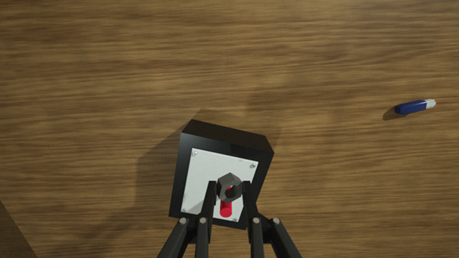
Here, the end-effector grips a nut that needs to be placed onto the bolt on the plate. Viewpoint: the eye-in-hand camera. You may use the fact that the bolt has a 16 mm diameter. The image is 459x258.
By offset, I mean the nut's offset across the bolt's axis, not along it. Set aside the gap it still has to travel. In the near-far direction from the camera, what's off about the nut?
It's too near the camera.
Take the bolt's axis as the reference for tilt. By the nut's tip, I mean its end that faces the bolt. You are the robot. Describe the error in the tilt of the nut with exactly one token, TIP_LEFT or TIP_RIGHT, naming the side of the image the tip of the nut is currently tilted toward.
TIP_LEFT
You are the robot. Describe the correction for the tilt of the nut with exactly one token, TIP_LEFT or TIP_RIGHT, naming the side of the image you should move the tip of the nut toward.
TIP_RIGHT
